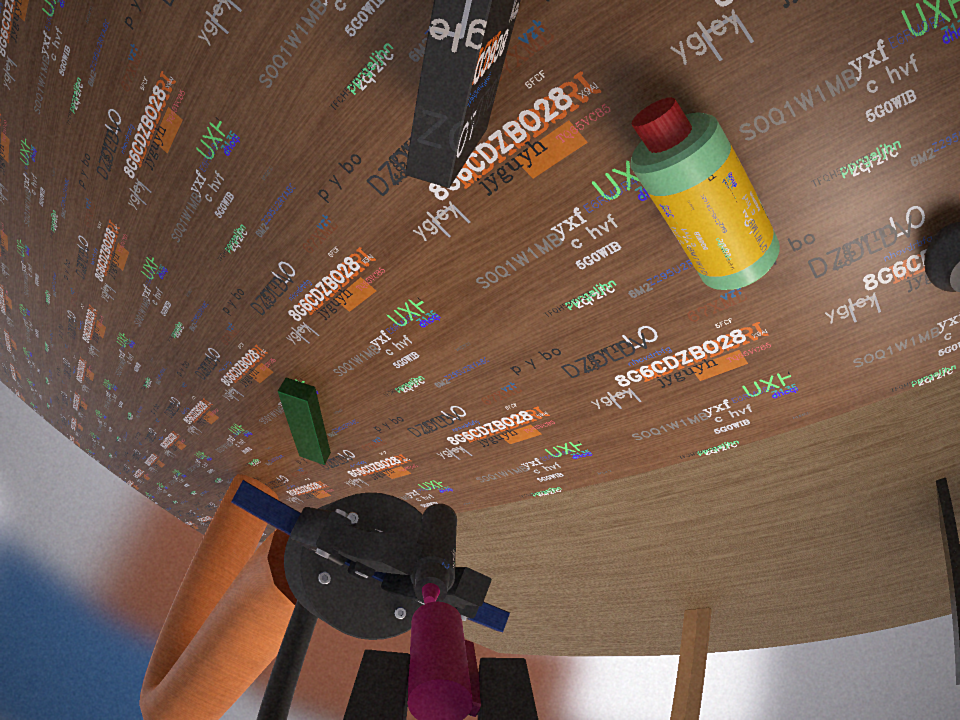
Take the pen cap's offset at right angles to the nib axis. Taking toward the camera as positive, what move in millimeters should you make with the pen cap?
1.6 mm
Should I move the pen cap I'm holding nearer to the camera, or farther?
I should move it nearer.
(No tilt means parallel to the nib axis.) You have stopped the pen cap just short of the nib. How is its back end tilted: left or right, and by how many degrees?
Right, 3°
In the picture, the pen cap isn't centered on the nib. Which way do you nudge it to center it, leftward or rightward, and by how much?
Leftward, 2.4 mm
